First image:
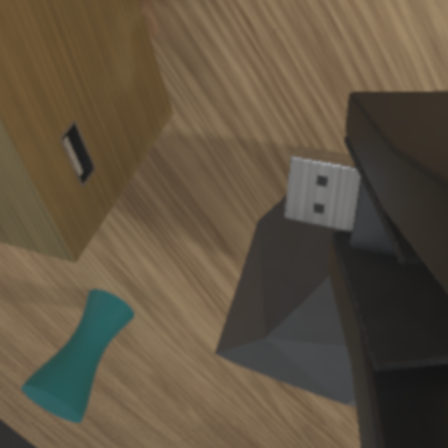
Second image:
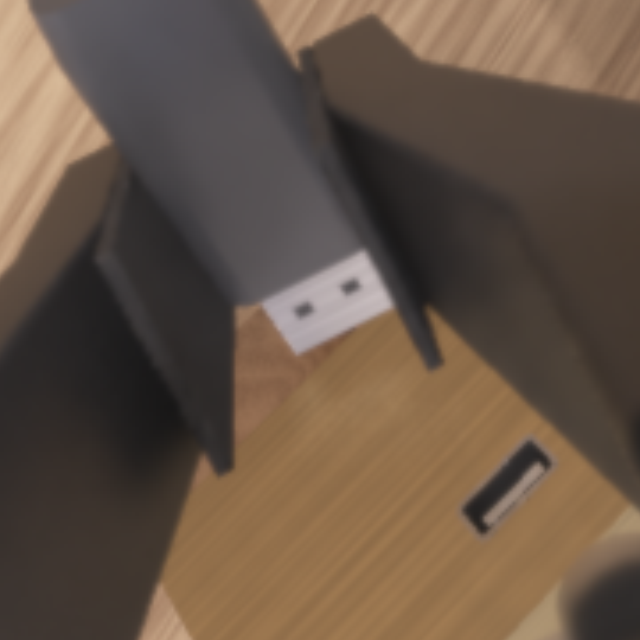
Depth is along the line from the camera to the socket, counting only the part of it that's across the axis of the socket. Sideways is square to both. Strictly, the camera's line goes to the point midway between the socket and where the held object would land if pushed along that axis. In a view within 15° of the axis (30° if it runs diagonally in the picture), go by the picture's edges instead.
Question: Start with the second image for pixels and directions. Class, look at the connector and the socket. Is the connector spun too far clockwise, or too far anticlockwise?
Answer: clockwise

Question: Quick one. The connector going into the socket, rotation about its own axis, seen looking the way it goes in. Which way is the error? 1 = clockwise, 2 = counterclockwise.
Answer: 1

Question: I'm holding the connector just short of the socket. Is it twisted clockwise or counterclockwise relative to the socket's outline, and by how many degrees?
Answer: Clockwise, 17 degrees.

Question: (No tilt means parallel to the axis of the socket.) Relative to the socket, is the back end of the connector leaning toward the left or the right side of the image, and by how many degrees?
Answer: Toward the right side, 7 degrees
